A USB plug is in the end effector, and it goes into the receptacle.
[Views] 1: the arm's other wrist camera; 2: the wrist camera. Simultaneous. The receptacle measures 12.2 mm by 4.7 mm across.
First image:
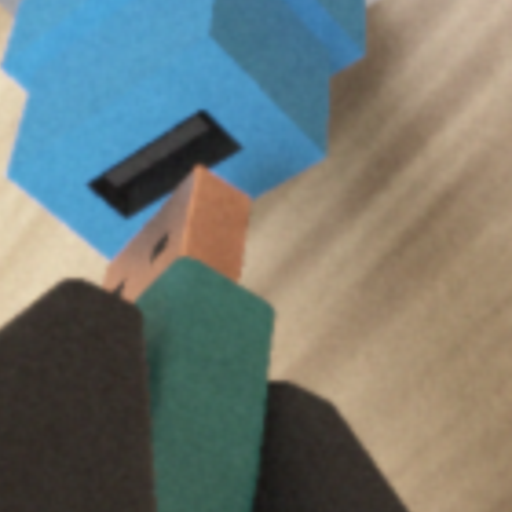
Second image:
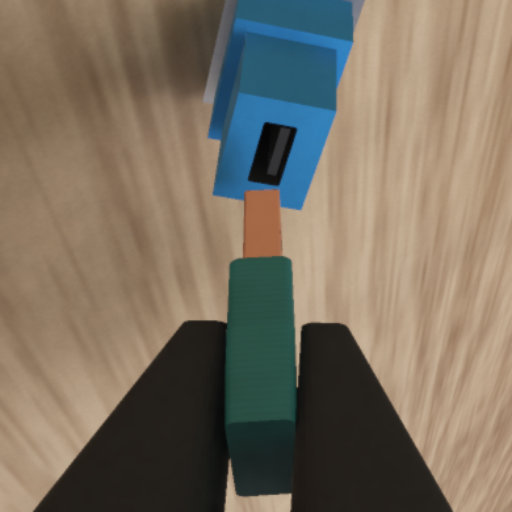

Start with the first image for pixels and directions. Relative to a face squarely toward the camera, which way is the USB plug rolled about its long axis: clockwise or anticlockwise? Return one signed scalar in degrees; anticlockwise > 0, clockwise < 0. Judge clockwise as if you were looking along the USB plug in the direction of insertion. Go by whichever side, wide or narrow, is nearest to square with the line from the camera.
-25
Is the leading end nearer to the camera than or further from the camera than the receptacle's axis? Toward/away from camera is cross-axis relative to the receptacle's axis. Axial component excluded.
Nearer
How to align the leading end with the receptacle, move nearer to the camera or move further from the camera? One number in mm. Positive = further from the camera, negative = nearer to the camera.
2.0
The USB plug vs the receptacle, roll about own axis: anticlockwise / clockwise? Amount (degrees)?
14° anticlockwise
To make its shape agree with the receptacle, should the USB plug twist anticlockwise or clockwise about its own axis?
Clockwise
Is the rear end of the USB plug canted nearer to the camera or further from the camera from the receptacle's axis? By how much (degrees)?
3° nearer
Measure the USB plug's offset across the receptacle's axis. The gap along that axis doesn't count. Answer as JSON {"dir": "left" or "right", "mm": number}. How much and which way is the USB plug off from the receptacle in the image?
{"dir": "right", "mm": 1.7}
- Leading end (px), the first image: [177, 232]
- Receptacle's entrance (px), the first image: [162, 166]
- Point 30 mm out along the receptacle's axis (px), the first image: [111, 497]
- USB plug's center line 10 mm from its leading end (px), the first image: [156, 333]
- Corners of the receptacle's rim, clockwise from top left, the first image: [83, 184], [203, 107], [245, 148], [126, 221]
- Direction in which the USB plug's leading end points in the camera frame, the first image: [0.10, -0.72, 0.68]
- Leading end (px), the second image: [264, 217]
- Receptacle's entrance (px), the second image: [271, 155]
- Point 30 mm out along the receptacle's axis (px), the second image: [255, 353]
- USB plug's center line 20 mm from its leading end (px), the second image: [263, 360]
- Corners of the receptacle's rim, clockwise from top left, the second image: [264, 121], [298, 127], [279, 186], [247, 180]
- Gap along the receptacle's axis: 8.9 mm
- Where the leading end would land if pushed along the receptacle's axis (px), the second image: [268, 167]
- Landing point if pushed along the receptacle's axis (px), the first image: [188, 149]
